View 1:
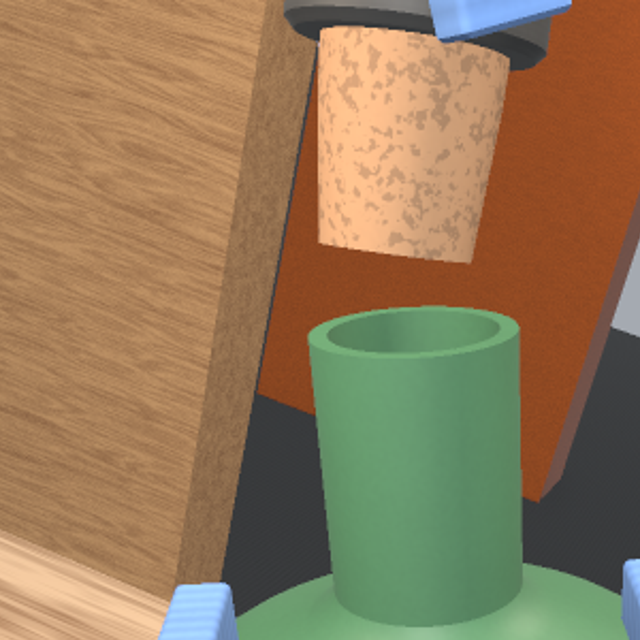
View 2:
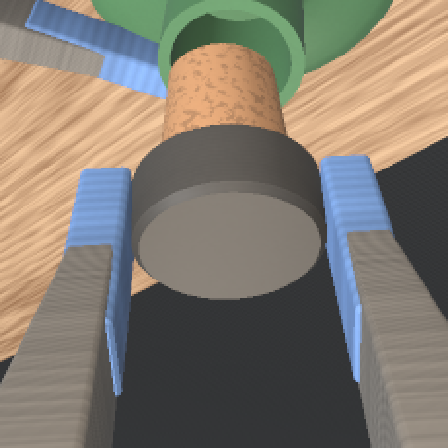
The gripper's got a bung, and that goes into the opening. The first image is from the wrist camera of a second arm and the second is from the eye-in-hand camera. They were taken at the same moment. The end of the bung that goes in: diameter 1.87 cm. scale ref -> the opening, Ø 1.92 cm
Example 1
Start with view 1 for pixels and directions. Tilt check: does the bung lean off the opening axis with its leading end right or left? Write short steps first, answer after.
Leading end at (395, 252)
20 mm back along its center line: (416, 41)
If it were straight, that would be at (381, 38)
The difference has a component of 34.6 px right
At about 10.19 px/mm, that's 34.6 / 10.19 = 3.4 mm
Its tail end leans asin(3.4 / 20) = 10° that way, so its leading end points left
Answer: Left
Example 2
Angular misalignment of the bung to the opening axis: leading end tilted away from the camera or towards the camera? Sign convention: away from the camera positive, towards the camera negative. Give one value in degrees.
-8
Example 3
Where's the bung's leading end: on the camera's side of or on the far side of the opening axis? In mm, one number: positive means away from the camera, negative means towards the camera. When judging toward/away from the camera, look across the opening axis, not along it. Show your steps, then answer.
View 1: leading end at (395, 252), opening at (413, 330)
View 2: leading end at (221, 83), opening at (231, 63)
Let g be the gap along the axis, d the offset away from view 1's camera, and s the offset to the right in view 1
s ≈ -1.5 mm
In view 1 it looks 8.0 mm out along the axis: 0.97 g + 0.23 d = 8.0
In view 2 it looks -1.2 mm across the axis (right is positive): 0.96 d - 0.26 s = -1.2
Solving: g = 8.6 mm, d = -1.7 mm
Answer: -1.7
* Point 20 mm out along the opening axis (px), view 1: (402, 132)
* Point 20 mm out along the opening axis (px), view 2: (225, 138)
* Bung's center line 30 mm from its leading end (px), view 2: (230, 243)
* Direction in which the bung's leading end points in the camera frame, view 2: [-0.07, -0.80, 0.59]
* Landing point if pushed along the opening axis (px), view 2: (224, 52)
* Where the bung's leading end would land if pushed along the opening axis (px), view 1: (400, 334)
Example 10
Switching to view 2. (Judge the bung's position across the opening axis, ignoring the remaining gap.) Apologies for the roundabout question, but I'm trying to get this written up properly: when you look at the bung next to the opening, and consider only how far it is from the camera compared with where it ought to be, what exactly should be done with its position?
Move it farther from the camera
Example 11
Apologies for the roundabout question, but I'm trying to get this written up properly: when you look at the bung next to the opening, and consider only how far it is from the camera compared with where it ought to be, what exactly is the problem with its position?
It's too close to the camera
